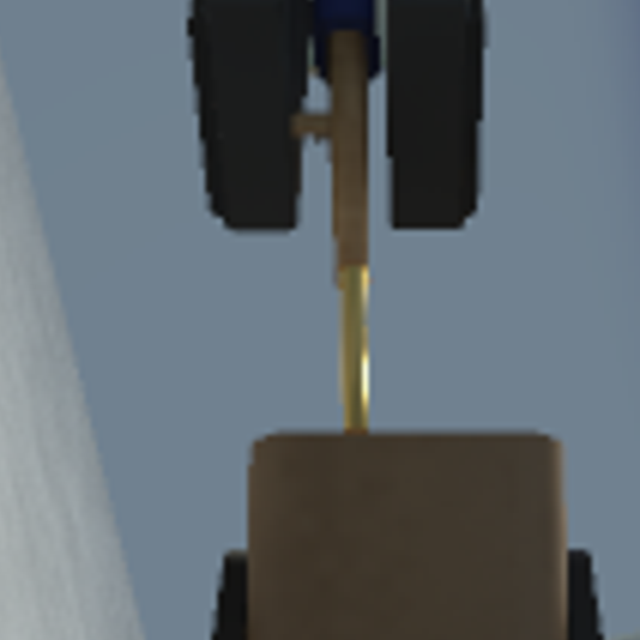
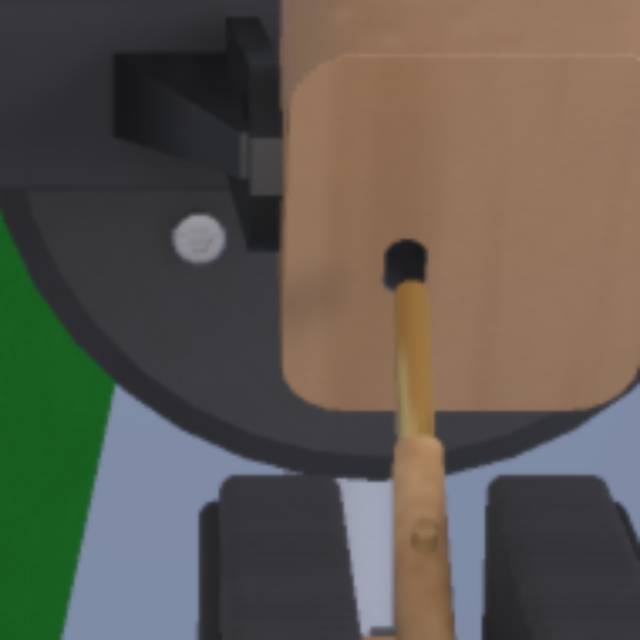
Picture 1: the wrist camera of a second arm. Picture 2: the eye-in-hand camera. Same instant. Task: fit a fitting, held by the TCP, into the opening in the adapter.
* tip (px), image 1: (356, 435)
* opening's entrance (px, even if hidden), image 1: (355, 485)
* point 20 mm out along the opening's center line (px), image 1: (357, 248)
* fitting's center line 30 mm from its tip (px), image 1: (347, 87)
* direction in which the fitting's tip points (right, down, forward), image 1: [0.03, 0.98, -0.17]
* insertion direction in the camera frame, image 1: [0.00, 0.98, -0.19]
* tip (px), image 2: (410, 303)
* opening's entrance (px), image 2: (405, 267)
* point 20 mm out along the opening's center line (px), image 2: (425, 503)
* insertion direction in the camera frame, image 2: [0.00, -0.66, 0.75]
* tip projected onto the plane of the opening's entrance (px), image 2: (406, 253)
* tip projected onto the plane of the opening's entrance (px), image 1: (356, 490)
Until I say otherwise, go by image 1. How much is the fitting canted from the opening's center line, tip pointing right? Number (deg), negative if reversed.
+2
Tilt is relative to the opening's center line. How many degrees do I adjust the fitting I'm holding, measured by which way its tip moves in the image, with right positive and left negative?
-2°
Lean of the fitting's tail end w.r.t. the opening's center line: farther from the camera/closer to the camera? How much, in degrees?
closer, 1°
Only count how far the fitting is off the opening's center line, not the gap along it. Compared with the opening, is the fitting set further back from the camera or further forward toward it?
Further back
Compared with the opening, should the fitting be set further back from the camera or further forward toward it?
Further forward
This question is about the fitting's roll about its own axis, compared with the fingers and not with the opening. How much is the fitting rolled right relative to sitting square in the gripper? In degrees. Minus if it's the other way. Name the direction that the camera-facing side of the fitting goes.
0
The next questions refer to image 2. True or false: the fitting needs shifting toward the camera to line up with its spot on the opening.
False
